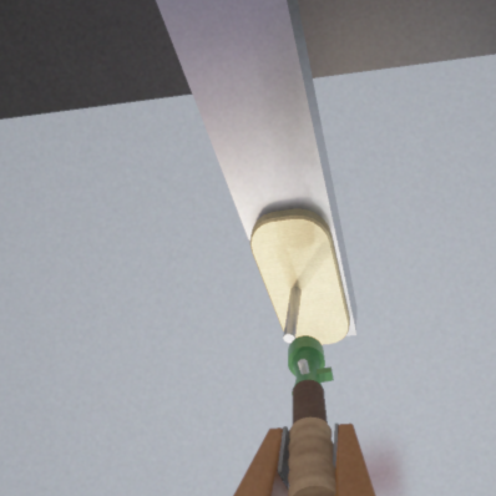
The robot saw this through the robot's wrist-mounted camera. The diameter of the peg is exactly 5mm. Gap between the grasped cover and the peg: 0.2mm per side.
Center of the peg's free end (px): (289, 338)
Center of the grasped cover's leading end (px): (305, 351)
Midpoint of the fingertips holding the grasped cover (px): (316, 439)
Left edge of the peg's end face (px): (282, 337)
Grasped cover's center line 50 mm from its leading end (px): (310, 427)
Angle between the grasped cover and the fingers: 20.3°
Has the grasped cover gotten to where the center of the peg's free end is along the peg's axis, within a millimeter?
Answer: No
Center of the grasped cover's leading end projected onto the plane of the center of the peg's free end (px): (307, 339)
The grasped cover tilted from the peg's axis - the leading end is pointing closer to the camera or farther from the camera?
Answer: Farther
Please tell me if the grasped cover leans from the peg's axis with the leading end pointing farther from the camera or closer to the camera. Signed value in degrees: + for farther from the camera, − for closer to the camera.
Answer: 19.9
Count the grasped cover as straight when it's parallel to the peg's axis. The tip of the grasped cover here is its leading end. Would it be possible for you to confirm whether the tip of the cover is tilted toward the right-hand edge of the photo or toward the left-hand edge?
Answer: It is tilted toward the left-hand edge.
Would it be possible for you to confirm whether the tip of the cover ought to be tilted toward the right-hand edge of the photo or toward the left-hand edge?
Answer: It ought to be tilted toward the right-hand edge.
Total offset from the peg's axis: 7.1 mm
